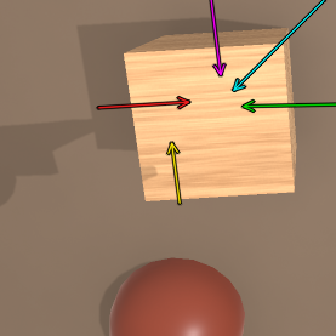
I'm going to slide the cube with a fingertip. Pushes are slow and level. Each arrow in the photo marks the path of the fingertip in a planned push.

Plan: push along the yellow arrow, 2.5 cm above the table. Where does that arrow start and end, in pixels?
From (179, 203) to (171, 143)

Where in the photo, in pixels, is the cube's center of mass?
(223, 106)

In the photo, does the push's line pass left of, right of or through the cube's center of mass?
Left of it

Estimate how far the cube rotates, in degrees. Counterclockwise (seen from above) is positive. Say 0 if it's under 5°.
-12
